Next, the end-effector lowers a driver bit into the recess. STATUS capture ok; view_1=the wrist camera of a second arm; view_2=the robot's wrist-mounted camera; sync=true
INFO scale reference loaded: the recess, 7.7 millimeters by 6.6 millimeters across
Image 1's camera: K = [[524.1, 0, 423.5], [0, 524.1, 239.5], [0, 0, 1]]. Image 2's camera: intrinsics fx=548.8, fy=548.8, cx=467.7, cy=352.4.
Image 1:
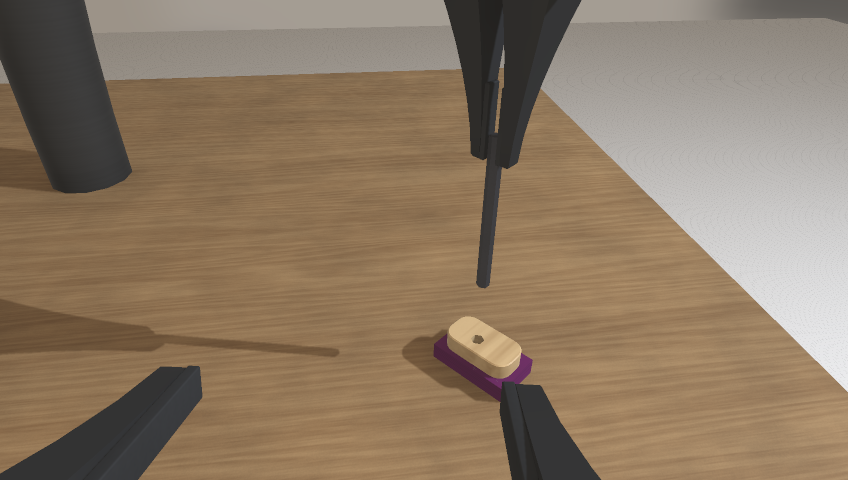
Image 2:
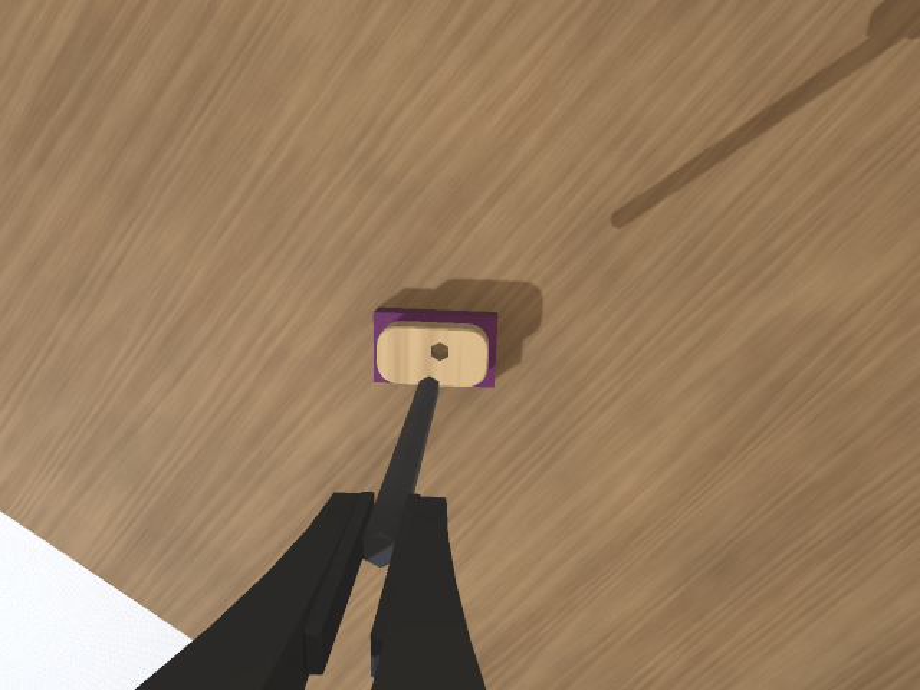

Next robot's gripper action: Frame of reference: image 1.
It's lined up and straight, so push it straight in.
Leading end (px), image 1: [482, 284]
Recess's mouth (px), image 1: [477, 339]
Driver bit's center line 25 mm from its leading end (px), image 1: [486, 245]
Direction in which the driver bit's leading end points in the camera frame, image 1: [-0.01, 0.83, 0.56]
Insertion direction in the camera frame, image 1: [-0.01, 0.83, 0.56]
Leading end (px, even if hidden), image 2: [429, 385]
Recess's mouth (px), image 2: [439, 351]
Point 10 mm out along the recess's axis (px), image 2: [437, 359]
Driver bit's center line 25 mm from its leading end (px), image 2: [420, 416]
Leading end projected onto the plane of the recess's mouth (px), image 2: [439, 351]
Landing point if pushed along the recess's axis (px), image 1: [477, 339]

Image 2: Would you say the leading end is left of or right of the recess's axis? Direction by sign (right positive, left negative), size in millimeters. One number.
0.0
